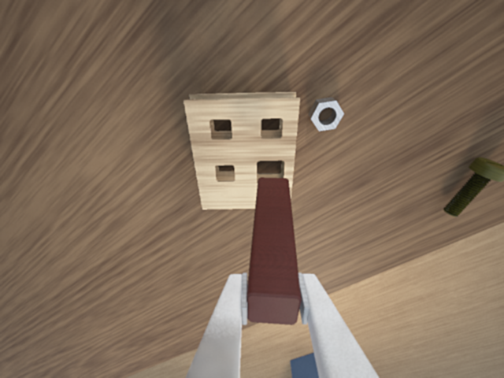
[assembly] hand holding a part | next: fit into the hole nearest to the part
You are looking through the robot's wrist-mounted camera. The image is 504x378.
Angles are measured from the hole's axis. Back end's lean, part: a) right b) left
b

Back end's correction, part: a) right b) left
a
